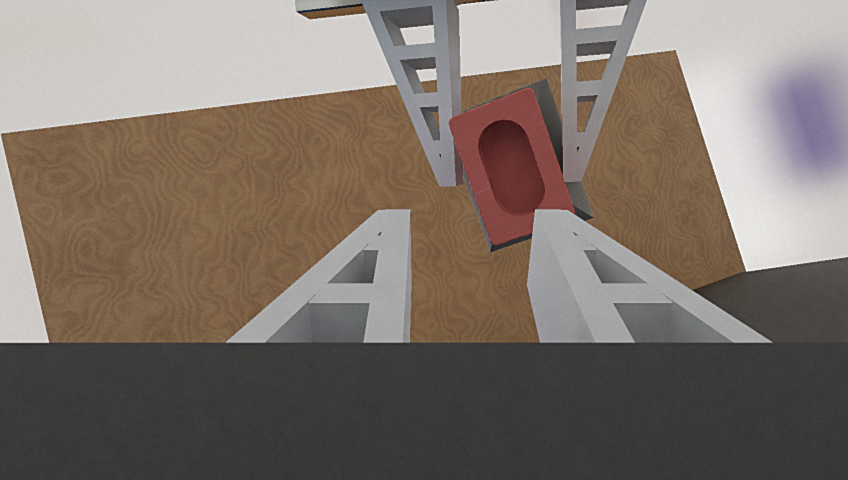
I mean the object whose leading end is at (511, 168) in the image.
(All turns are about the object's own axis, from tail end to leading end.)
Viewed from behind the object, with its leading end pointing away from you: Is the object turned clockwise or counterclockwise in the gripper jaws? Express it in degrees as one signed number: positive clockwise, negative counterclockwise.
17.6
